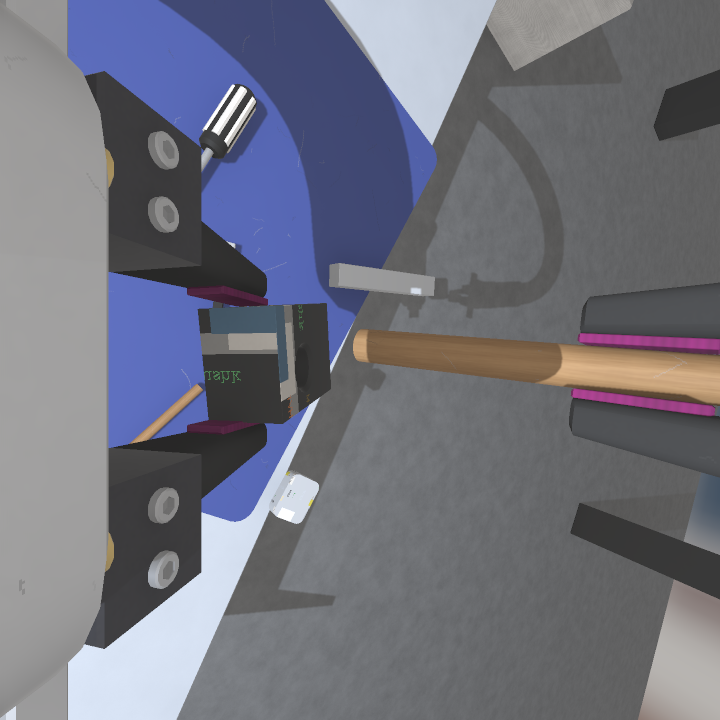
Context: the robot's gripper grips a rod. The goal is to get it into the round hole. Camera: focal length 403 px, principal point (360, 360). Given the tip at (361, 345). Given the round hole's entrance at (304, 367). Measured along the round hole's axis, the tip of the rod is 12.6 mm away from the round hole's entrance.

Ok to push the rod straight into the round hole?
Not yet. Tilt the rod's rear end 6° up in the image and 18° farther from the camera, pivoting on its tip. Move the rod 5.3 mm down in the image and 5.8 mm closer to the camera. Then guide it straight in.

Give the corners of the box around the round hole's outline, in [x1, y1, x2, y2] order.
[296, 346, 312, 388]

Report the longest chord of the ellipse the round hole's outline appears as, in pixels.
42 px

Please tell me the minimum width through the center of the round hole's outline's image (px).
16 px

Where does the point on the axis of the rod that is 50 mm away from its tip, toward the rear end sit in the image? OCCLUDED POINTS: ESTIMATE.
(599, 368)

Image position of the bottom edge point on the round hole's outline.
(304, 388)

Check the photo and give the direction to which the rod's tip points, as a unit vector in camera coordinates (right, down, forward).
[-0.85, -0.10, 0.52]

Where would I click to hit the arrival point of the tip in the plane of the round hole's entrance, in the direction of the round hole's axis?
(313, 345)
